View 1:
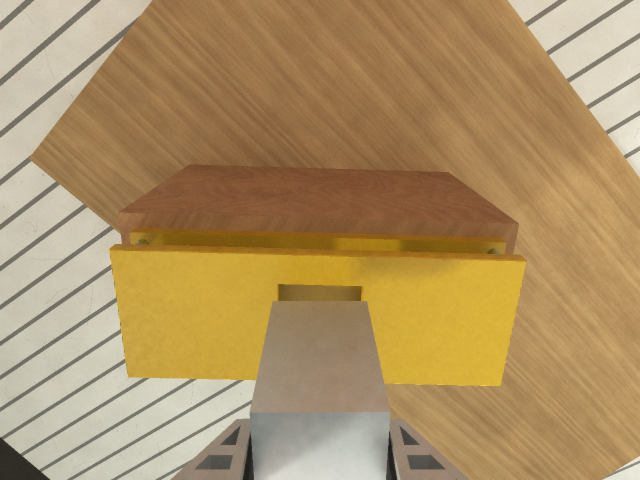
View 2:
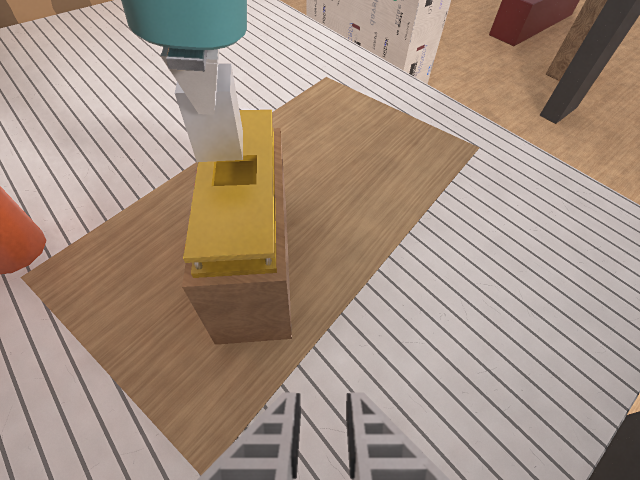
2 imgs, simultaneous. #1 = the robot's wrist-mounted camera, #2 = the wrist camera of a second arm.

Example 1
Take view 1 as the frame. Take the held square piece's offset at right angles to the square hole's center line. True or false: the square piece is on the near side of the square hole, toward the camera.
True

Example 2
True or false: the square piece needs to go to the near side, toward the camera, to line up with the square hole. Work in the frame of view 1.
False

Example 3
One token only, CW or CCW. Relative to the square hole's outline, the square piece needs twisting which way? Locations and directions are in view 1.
CW

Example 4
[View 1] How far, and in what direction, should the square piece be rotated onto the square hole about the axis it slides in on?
2 degrees clockwise

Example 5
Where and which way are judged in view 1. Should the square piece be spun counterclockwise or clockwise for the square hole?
Clockwise
